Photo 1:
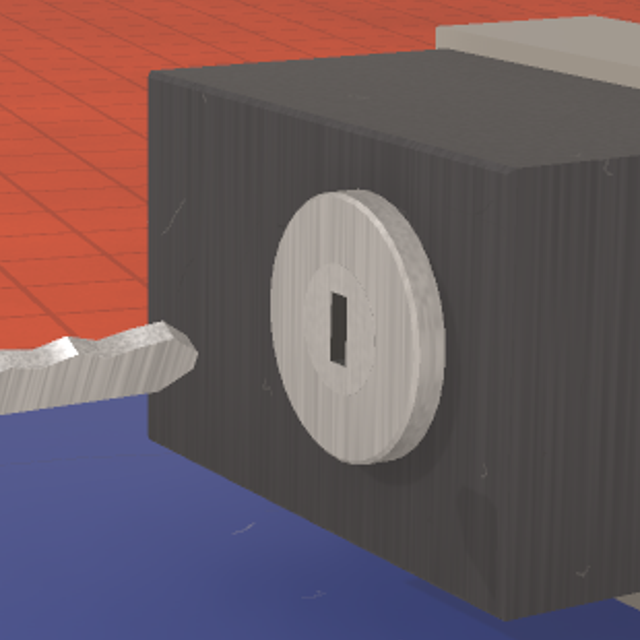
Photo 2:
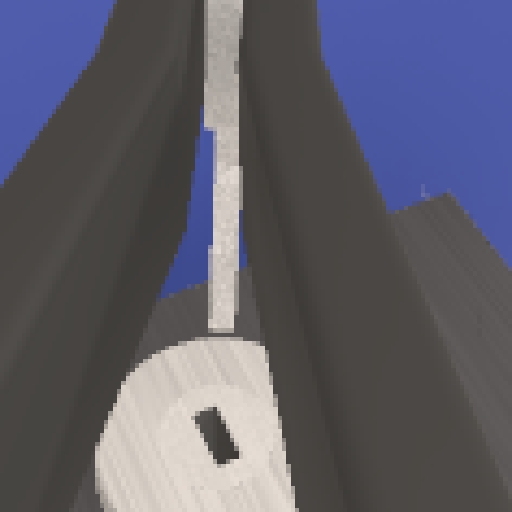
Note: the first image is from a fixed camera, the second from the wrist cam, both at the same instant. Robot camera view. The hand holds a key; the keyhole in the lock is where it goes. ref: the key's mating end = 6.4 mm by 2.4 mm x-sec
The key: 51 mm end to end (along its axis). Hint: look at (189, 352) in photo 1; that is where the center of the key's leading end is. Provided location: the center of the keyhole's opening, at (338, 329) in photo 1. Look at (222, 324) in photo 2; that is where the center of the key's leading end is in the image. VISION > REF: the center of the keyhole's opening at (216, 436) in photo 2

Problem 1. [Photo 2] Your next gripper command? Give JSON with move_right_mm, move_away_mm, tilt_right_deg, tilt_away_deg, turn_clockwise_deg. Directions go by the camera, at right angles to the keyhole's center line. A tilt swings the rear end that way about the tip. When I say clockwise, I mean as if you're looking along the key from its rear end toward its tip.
{"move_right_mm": -0.3, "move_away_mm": -0.5, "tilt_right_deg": 0, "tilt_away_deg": 0, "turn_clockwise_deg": -28}
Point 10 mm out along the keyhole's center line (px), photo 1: (246, 342)
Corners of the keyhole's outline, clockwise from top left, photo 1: (331, 291), (347, 297), (346, 367), (330, 360)
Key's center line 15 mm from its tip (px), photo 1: (39, 373)
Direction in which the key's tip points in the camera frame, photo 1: [0.85, -0.09, 0.52]
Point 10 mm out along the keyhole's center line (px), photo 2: (218, 368)
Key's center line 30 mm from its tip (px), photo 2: (230, 89)
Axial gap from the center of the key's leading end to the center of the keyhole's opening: 15.6 mm
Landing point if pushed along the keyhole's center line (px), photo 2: (219, 431)
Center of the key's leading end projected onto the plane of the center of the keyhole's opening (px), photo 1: (336, 331)
